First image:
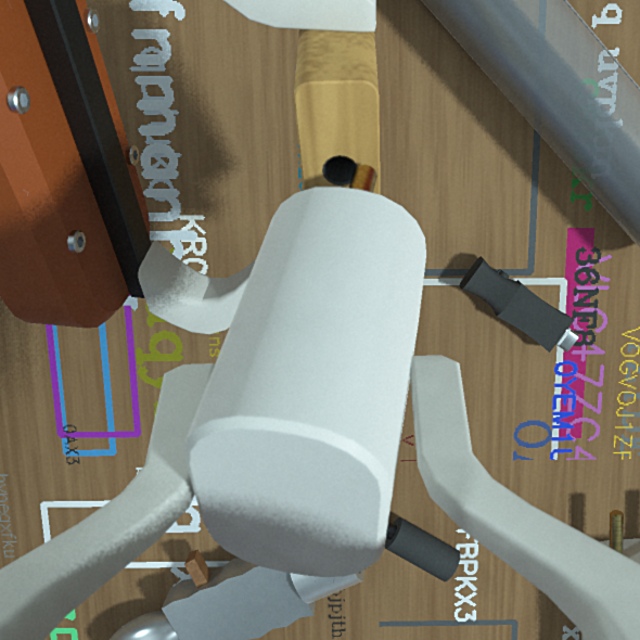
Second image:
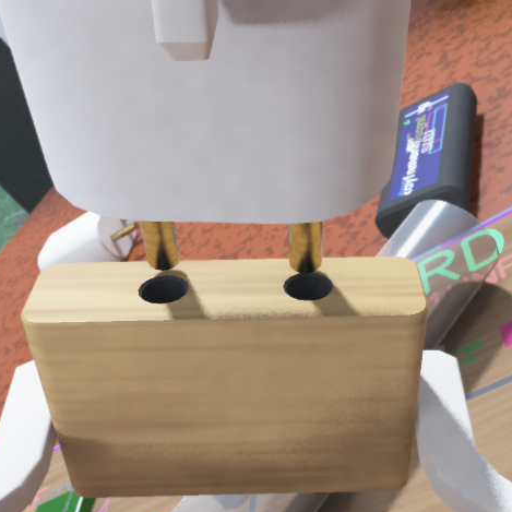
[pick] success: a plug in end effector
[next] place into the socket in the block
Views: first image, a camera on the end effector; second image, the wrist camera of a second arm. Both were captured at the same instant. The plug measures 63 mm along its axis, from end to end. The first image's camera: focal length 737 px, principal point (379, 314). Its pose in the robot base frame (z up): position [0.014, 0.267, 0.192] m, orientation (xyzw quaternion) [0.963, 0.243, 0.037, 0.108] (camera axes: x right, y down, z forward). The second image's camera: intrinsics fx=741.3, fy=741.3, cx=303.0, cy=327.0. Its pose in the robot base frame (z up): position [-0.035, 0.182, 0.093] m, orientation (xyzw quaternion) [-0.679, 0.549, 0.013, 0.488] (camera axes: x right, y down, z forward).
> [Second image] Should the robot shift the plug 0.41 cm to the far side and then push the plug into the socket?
Not yet. That move goes the wrong way. Swing the plug's back end 10.5° to the far side, pivoting on its tip. Twist it 3.2° counterclockwise, as seen from its back end. Move the plug 0.41 cm to the near side. Then guide it straight in.
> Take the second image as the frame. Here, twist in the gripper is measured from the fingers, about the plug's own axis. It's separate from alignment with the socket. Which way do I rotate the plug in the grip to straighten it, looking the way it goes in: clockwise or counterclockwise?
counterclockwise
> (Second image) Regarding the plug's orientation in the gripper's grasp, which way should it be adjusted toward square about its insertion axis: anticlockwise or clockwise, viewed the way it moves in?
Anticlockwise
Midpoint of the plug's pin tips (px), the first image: (364, 214)
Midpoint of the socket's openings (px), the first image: (342, 212)
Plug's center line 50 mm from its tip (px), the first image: (308, 432)
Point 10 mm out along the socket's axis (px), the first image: (343, 246)
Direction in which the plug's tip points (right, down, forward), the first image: [0.15, -0.72, 0.68]
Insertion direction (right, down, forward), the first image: [-0.04, -0.72, 0.69]
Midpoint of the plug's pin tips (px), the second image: (234, 263)
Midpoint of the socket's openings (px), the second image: (235, 287)
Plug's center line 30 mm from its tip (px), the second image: (214, 53)
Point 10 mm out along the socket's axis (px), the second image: (230, 220)
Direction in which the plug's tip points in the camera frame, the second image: [0.00, 0.67, 0.75]
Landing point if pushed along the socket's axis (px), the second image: (235, 270)
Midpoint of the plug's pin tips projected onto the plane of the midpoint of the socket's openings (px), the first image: (364, 210)
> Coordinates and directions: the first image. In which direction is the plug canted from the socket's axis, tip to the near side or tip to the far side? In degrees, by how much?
Near side, 0.4°
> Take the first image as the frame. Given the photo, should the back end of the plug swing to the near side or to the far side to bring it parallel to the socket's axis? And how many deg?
Near side, 0.4°
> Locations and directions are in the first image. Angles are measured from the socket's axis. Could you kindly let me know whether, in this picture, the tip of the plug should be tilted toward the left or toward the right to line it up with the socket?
The tip should be tilted toward the left.
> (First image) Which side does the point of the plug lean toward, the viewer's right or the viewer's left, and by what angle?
The viewer's right, 10.5°
